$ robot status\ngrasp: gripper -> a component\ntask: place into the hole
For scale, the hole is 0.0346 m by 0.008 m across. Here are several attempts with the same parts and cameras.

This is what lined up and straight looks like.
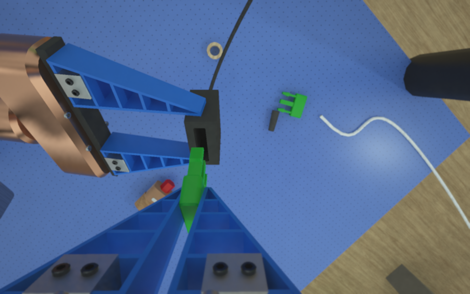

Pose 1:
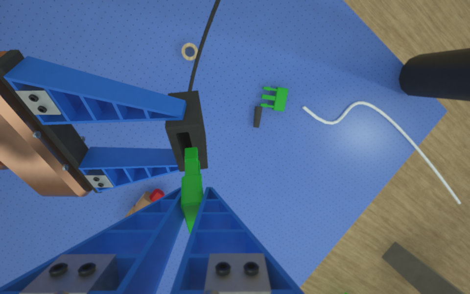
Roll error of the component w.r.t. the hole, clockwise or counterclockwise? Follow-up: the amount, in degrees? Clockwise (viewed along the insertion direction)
2° clockwise
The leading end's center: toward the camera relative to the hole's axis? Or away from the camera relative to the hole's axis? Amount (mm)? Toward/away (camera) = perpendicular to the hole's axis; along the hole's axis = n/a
3.9 mm away
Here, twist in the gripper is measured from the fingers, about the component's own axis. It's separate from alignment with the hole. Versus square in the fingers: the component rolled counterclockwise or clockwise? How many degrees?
0°
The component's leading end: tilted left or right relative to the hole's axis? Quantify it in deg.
0°
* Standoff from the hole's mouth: 7.4 mm

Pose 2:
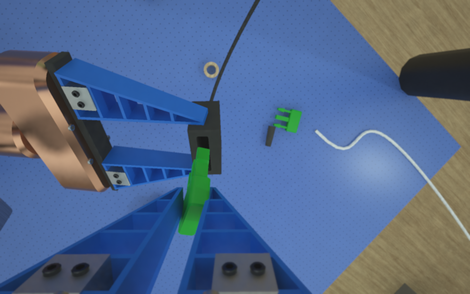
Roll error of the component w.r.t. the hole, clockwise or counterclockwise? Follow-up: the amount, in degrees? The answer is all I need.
18° clockwise
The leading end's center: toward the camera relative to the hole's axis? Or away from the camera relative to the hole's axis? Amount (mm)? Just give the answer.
4.8 mm toward
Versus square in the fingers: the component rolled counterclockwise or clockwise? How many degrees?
18° clockwise
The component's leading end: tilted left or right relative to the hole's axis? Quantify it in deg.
1° right
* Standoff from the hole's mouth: 12.9 mm

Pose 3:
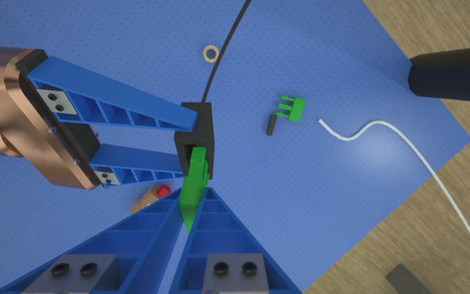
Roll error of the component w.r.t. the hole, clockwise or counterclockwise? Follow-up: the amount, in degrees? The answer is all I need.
0°
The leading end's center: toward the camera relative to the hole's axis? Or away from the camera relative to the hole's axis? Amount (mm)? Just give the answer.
3.6 mm toward
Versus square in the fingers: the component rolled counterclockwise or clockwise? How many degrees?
0°
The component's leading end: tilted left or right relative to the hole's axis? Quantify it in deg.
2° right
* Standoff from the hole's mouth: 2.6 mm

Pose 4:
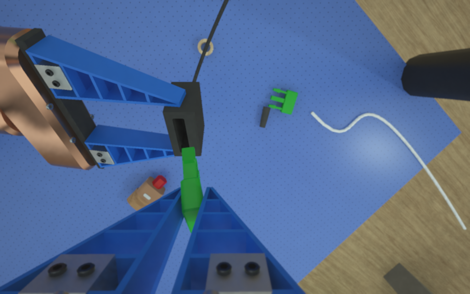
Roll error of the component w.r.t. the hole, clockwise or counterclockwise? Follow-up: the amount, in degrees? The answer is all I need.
0°
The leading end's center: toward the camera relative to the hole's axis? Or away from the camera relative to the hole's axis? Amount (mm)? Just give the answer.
2.8 mm toward
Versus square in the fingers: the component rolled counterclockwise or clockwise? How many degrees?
1° clockwise
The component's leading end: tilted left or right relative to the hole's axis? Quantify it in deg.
11° left
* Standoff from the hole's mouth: 23.1 mm

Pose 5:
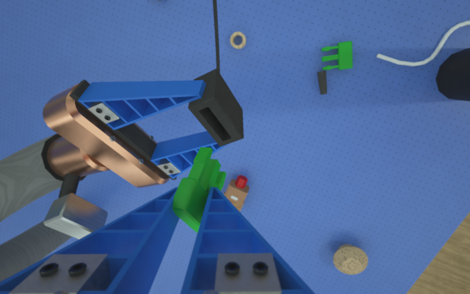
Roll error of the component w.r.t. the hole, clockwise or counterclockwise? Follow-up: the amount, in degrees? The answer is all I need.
12° clockwise
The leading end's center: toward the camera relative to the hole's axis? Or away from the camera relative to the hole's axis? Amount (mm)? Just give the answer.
2.1 mm away
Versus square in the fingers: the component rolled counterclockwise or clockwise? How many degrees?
17° counterclockwise
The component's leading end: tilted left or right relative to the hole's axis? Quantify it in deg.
15° right
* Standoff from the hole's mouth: 32.0 mm

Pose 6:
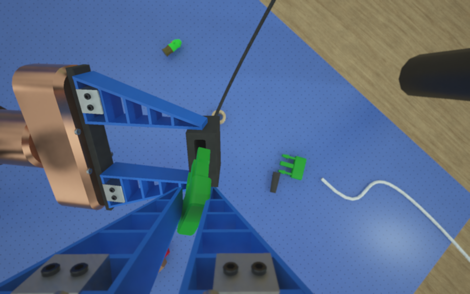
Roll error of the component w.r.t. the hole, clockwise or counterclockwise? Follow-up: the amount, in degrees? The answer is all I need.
20° clockwise
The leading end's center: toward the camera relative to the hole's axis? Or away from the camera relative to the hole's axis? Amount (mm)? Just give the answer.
5.5 mm toward
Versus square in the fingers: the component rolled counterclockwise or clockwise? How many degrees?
20° clockwise
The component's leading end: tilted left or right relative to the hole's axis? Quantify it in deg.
7° left
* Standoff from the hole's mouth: 11.7 mm

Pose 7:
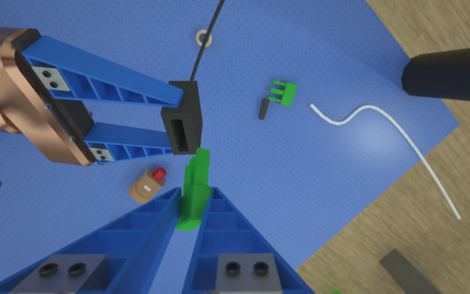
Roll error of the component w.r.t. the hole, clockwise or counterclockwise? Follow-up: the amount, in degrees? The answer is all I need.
23° clockwise
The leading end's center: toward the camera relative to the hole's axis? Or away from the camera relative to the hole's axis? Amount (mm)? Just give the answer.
10.1 mm toward
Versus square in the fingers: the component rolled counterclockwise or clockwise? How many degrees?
23° clockwise
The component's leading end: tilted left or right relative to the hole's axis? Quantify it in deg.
2° left
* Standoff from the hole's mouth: 25.1 mm
